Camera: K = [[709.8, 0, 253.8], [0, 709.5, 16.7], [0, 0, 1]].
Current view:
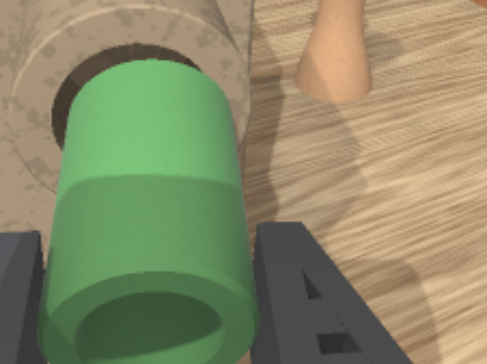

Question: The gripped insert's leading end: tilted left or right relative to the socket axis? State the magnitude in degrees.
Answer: 7° right

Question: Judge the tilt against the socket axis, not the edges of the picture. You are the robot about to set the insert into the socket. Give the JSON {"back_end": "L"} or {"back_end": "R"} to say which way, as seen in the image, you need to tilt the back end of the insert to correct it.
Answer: {"back_end": "R"}

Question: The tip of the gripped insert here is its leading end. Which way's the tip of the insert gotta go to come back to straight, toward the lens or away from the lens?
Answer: Away

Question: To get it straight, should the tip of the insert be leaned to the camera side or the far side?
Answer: Lean it 8° to the far side.
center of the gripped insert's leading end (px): (151,124)
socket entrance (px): (135,115)
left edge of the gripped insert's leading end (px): (69,133)
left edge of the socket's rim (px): (52,130)
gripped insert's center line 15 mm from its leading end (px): (151,218)
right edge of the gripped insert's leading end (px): (231,116)
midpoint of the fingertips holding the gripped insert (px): (150,276)
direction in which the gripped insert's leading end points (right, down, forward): [-0.12, -0.55, 0.83]
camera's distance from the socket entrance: 9.2 cm
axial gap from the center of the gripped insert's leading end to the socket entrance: 2 mm
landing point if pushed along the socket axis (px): (149,116)
